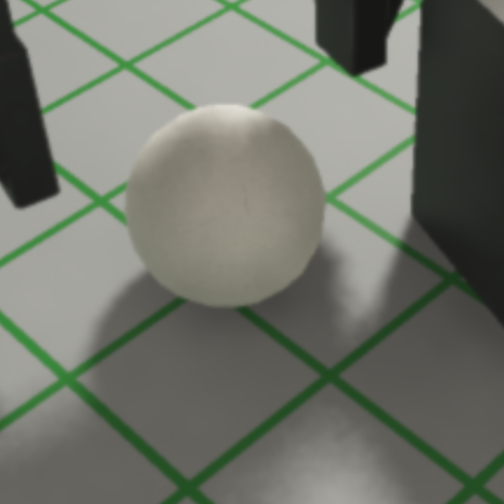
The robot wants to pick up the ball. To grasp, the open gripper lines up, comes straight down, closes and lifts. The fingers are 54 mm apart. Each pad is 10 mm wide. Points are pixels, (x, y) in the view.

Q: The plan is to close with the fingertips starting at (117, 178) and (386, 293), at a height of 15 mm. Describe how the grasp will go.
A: It's held firmly, and lifts cleanly.
